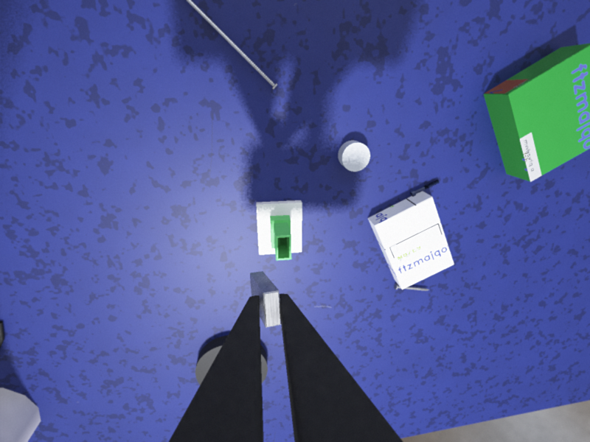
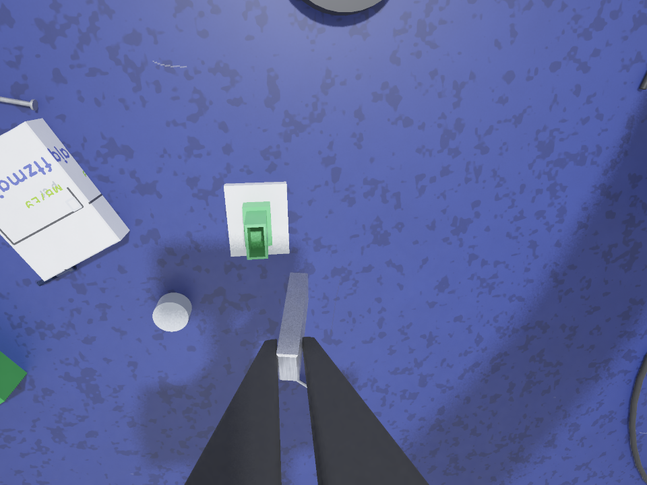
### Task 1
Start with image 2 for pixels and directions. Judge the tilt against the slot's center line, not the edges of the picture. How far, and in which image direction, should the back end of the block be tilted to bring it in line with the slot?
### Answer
10° to the right

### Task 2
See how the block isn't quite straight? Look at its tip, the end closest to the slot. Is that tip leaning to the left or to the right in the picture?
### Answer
Right

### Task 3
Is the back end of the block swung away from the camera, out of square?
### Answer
Yes

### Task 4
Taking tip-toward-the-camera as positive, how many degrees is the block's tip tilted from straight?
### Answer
18 degrees

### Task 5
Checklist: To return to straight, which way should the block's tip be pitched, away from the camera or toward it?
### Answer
The tip should be pitched 18° away from the camera.

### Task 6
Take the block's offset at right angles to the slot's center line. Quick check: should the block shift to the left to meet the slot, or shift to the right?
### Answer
It should shift to the left.

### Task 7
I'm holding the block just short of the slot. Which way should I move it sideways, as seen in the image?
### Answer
Left.

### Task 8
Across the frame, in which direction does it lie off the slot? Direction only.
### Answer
right

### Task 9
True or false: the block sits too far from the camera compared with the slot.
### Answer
True

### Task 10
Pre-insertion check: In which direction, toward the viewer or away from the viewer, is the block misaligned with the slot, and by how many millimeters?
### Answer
Away from the viewer, 1 mm

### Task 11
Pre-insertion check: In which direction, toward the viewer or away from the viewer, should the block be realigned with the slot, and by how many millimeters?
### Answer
Toward the viewer, 1 mm
